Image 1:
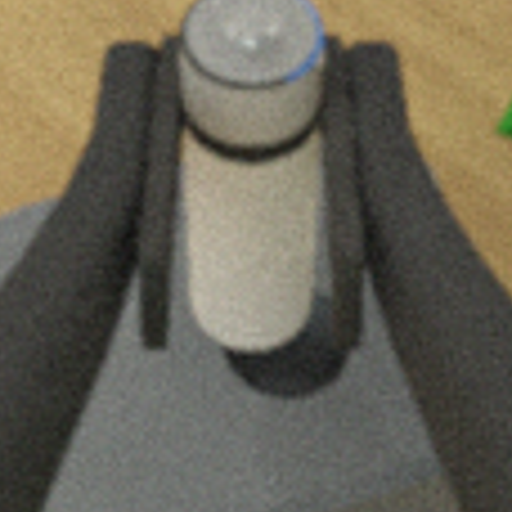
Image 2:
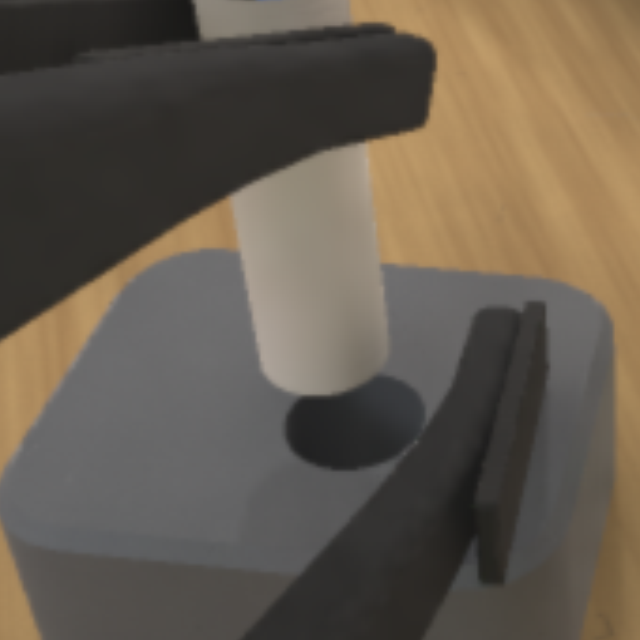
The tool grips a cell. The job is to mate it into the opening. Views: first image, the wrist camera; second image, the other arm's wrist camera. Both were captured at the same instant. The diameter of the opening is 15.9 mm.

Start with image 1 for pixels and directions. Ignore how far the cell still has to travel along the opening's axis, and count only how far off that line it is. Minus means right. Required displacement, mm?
-4.3 mm
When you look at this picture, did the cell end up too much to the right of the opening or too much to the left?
left
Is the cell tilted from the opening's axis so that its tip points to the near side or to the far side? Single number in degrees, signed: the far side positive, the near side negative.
0
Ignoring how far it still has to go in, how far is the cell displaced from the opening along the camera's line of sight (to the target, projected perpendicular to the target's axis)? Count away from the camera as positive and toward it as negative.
+1.8 mm
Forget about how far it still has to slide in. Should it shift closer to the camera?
Yes
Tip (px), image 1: [251, 297]
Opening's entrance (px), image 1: [287, 339]
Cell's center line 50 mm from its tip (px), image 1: [251, 31]
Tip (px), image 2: [326, 355]
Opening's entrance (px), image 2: [355, 420]
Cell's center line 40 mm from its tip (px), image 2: [280, 50]
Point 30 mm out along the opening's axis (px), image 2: [324, 208]
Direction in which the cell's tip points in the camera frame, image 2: [-0.04, 0.80, 0.60]
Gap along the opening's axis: 0.68 cm
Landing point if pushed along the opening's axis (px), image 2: [333, 399]
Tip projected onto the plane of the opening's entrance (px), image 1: [251, 326]
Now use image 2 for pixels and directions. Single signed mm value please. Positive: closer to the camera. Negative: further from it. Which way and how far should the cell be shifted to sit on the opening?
4.2
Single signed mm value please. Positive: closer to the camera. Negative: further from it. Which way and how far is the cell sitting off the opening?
-4.2
